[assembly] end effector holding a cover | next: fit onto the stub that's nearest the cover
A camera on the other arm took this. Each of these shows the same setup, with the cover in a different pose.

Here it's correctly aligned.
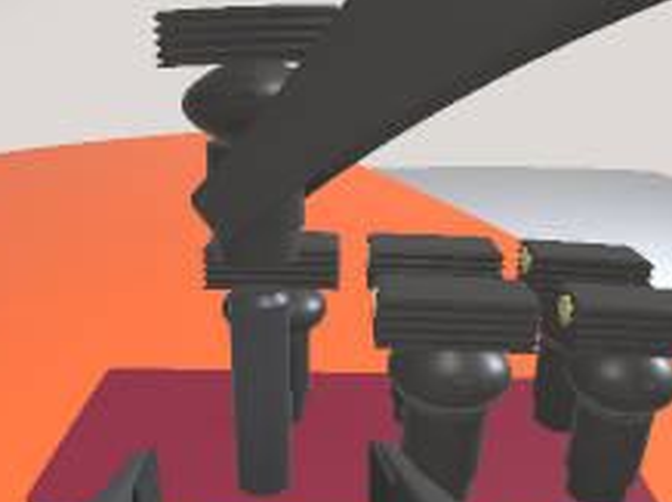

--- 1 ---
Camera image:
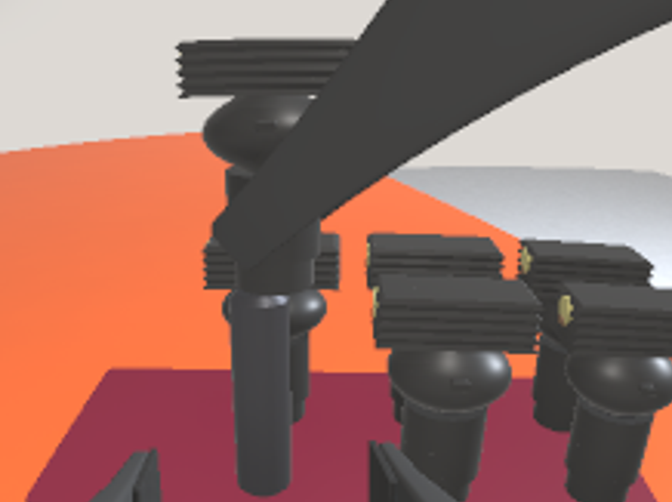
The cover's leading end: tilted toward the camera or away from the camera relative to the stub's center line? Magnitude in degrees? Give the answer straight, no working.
0°
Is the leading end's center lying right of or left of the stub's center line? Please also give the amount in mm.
right, 4 mm
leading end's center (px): (274, 283)

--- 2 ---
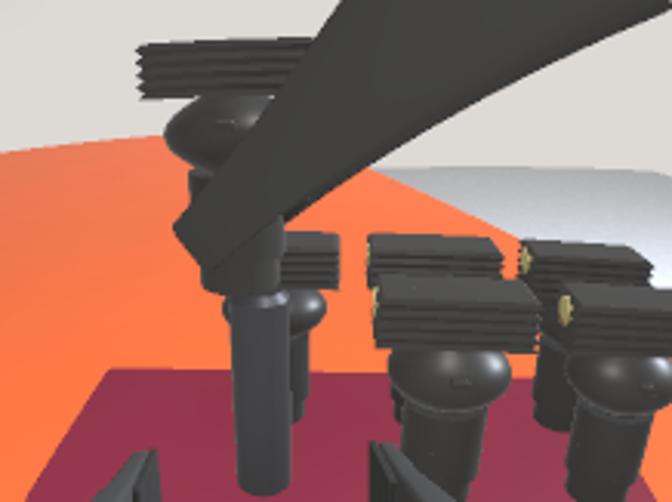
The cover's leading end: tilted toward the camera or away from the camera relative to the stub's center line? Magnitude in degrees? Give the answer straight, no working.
0°
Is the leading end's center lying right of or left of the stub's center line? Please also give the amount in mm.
left, 5 mm
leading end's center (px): (239, 283)

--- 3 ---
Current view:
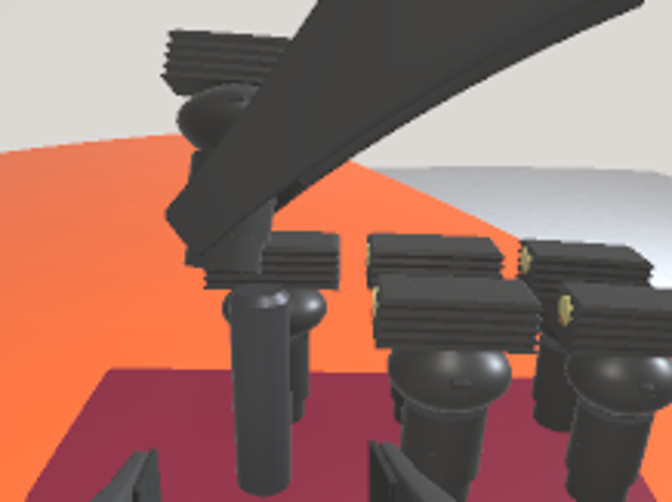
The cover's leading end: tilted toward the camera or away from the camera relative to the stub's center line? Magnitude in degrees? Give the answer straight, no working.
toward, 19°
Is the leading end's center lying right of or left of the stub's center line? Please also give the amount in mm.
left, 9 mm
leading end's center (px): (221, 270)

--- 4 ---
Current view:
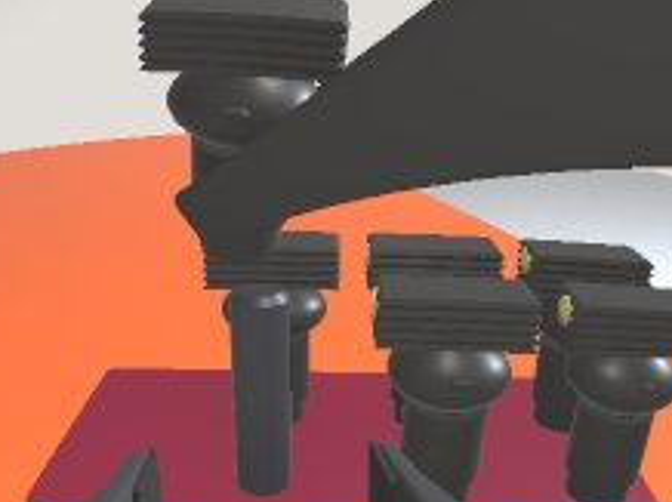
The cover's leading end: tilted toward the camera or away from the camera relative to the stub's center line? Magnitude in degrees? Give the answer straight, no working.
away, 20°
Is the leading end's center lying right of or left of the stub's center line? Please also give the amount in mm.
left, 4 mm
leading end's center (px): (239, 240)

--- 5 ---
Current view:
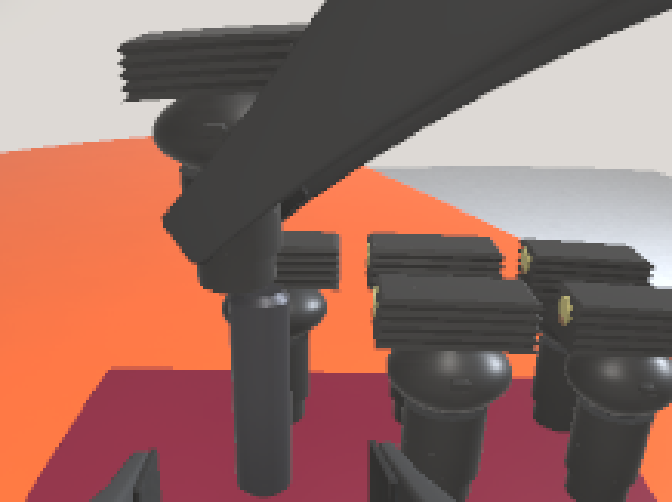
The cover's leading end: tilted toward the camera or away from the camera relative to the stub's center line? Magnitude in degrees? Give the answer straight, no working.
away, 7°
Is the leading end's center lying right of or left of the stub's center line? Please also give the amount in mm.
left, 5 mm
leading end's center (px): (237, 277)

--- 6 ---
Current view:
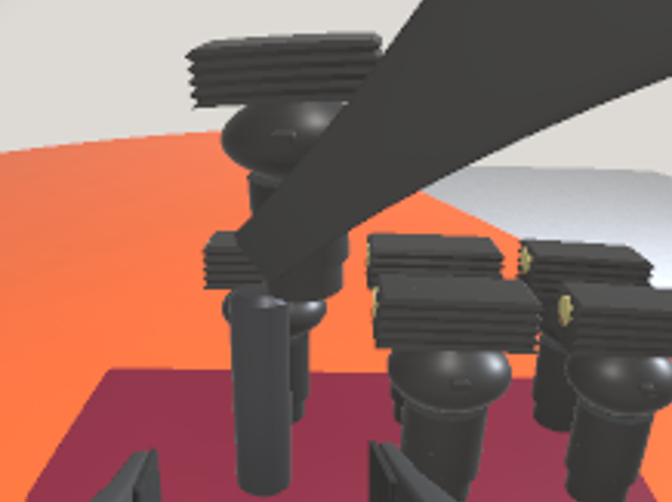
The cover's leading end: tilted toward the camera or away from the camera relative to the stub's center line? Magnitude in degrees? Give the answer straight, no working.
away, 6°
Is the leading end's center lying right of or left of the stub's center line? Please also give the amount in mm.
right, 11 mm
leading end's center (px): (304, 285)

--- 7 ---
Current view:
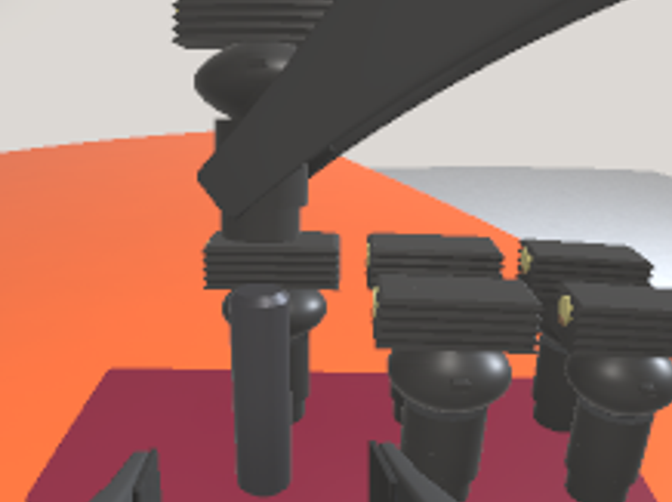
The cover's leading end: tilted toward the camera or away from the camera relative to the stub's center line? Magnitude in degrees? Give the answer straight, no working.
toward, 6°
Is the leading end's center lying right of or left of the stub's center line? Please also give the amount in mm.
right, 1 mm
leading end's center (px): (259, 237)
